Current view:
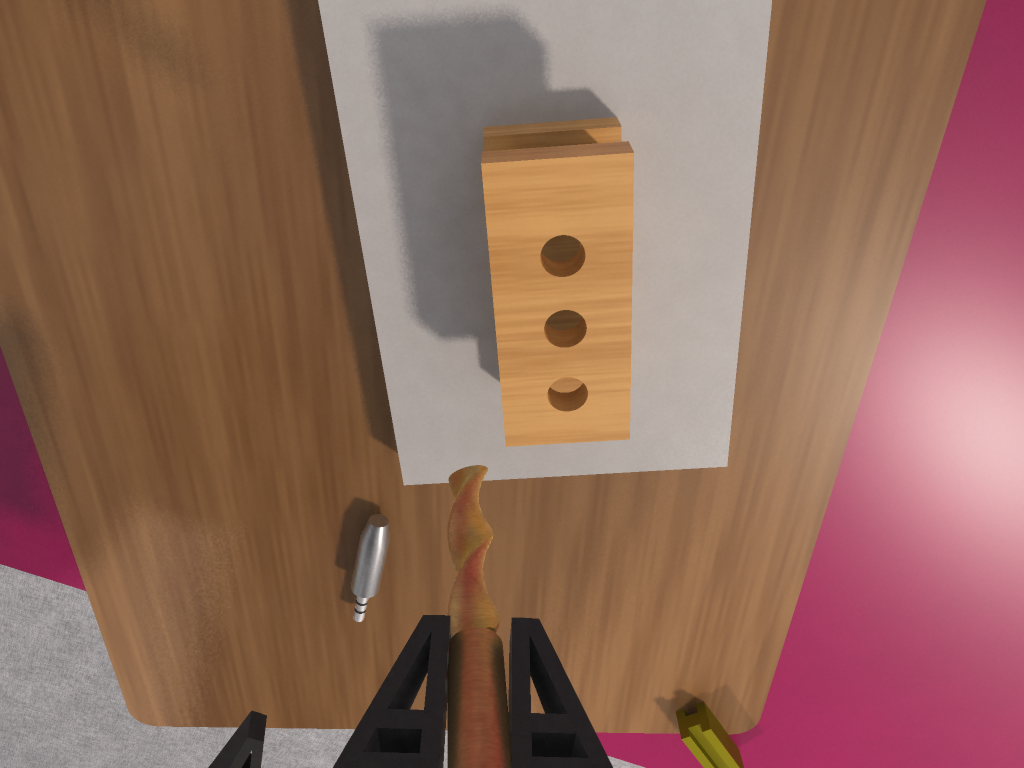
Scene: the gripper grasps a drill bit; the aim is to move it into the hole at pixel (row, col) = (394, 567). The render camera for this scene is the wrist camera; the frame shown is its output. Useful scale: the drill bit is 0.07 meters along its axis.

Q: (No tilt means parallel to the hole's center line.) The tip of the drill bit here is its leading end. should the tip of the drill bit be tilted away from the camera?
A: no
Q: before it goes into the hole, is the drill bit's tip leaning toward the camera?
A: no
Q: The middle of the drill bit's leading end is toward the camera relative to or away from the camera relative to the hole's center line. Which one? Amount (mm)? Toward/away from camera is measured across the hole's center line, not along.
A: toward, 5.7 mm
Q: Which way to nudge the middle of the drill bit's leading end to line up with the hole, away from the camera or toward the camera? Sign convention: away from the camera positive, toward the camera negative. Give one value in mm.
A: 5.7
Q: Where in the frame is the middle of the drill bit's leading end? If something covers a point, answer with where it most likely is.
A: [468, 474]
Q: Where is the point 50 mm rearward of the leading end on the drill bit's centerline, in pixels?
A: [478, 716]
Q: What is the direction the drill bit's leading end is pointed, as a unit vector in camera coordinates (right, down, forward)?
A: [-0.06, -0.48, 0.88]
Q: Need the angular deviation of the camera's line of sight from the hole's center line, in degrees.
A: 33°
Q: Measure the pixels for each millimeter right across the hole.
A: 4.8
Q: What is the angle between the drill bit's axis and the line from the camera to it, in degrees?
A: 35°
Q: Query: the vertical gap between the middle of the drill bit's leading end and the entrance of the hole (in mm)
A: 32.8 mm
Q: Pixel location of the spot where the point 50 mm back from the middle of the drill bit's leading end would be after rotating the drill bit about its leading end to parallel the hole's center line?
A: [453, 735]
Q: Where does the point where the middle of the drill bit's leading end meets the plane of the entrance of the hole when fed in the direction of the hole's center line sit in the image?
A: [473, 375]
